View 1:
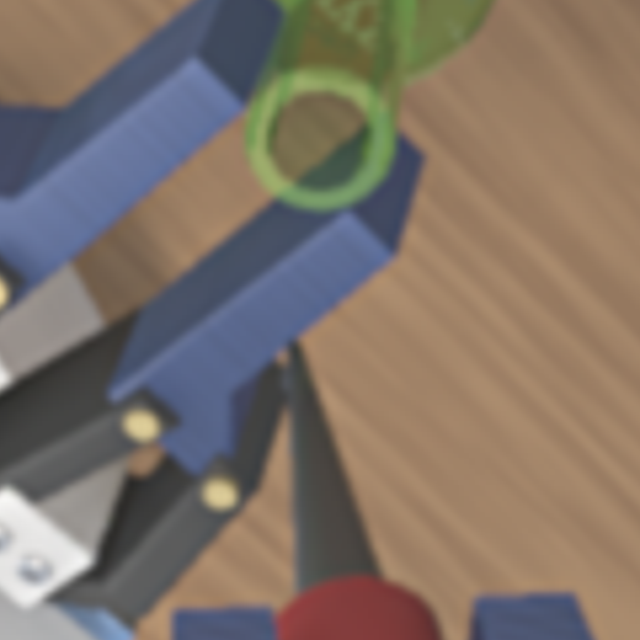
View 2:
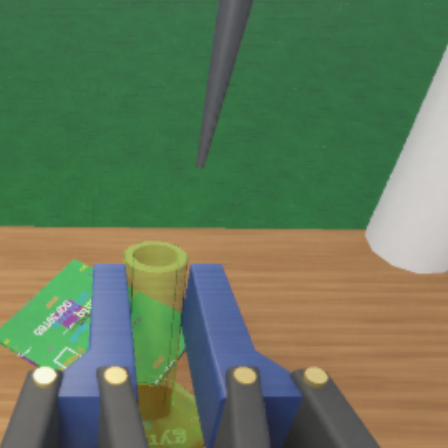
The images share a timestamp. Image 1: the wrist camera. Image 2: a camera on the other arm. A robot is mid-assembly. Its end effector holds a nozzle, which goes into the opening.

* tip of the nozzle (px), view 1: [293, 346]
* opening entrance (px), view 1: [319, 141]
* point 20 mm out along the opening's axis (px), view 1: [302, 223]
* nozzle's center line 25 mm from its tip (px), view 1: [318, 475]
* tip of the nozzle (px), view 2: [199, 167]
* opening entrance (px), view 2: [155, 255]
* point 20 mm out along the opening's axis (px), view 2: [160, 185]
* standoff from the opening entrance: 27.3 mm
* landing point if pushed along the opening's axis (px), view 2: [189, 269]
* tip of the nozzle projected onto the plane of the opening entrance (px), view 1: [316, 228]
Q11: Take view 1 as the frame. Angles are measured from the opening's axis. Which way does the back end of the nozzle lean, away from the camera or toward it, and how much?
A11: Toward the camera, 1.7 degrees.
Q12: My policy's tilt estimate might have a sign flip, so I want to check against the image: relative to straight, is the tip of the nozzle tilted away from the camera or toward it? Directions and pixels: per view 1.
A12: The tip is tilted away from the camera.
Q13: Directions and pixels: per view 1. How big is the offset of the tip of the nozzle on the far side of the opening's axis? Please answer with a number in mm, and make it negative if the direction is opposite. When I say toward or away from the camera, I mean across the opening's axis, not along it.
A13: 10.8
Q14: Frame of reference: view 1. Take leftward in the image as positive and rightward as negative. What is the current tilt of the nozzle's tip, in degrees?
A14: 11.3°
